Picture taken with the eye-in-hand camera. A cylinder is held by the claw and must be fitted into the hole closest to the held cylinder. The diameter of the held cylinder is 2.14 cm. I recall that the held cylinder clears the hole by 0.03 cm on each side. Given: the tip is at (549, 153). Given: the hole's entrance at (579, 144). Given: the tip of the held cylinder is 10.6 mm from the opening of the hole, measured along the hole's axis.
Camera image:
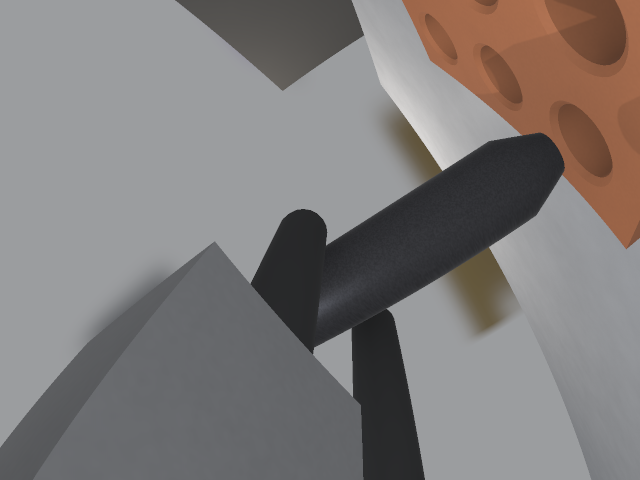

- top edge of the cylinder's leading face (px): (536, 133)
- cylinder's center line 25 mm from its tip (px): (471, 205)
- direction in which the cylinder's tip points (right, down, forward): [0.81, -0.52, -0.26]
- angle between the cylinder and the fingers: 90°
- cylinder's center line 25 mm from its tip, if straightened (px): (471, 205)
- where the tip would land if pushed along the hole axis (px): (578, 133)

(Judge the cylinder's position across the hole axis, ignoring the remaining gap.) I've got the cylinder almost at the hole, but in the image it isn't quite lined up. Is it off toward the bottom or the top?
top

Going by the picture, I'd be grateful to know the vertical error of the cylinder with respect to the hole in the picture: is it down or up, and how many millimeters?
Up, 2.5 mm

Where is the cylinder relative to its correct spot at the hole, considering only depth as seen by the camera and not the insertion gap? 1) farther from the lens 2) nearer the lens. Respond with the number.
2

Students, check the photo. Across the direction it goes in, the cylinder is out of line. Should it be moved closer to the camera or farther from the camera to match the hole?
Farther
